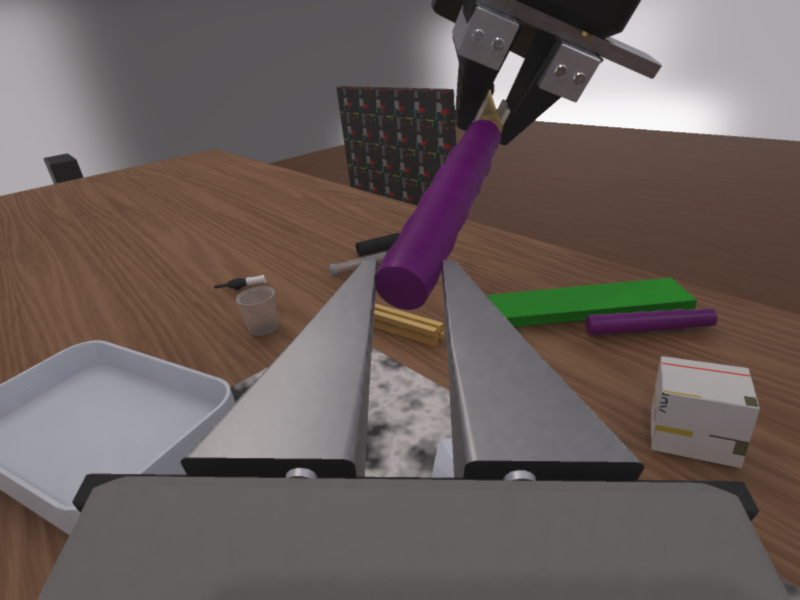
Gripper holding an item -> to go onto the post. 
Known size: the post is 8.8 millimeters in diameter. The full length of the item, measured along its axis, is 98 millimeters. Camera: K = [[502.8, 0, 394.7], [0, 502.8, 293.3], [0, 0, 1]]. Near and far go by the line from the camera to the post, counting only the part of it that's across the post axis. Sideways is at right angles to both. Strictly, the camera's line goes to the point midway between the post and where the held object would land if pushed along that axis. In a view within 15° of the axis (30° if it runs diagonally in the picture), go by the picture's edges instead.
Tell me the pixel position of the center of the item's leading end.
(483, 136)
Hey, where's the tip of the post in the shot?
(491, 129)
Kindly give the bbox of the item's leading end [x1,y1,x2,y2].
[466, 119, 501, 152]
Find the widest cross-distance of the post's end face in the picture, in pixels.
22
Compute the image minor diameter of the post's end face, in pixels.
19
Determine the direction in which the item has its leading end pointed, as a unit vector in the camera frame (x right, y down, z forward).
[0.35, -0.64, 0.68]
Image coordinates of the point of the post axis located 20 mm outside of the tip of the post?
(498, 150)
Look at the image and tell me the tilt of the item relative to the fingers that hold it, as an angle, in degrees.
19.5
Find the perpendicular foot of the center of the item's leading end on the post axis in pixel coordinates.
(493, 135)
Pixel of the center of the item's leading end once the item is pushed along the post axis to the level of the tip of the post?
(481, 129)
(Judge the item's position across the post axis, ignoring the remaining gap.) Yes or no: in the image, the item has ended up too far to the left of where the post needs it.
Yes
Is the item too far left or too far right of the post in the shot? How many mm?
Left, 4.0 mm
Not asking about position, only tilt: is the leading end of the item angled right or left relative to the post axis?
Right
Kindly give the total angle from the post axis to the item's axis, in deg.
19.5
